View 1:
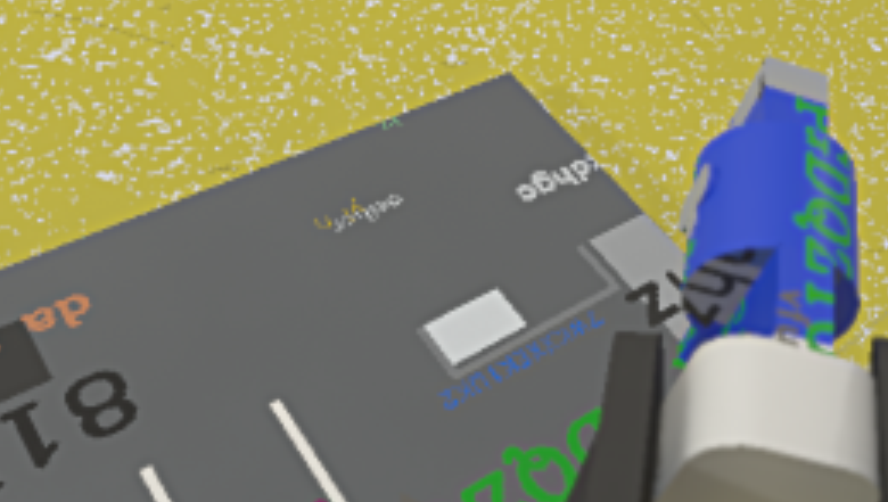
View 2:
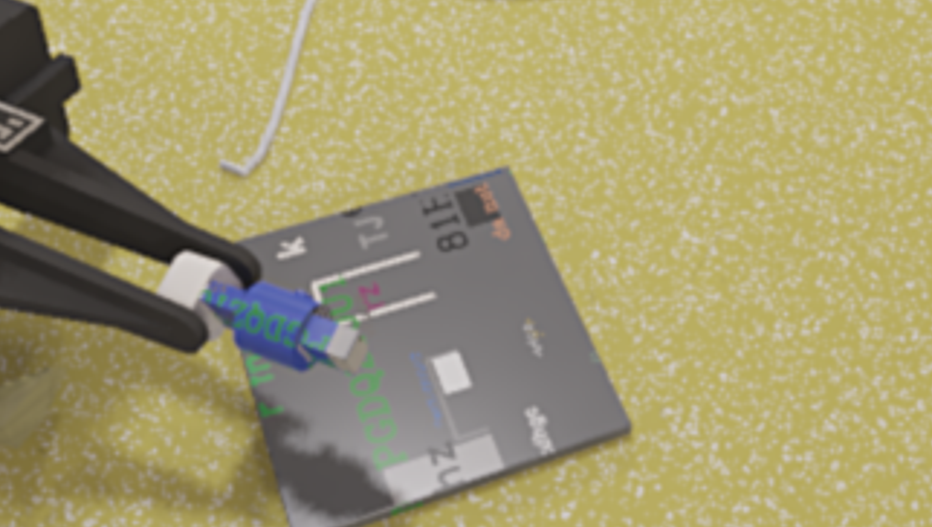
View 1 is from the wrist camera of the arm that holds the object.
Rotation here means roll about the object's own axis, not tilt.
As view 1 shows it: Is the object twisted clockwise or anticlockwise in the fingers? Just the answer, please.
Clockwise
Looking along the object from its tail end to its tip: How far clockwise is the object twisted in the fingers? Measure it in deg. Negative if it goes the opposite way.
21
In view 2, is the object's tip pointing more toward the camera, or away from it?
Toward
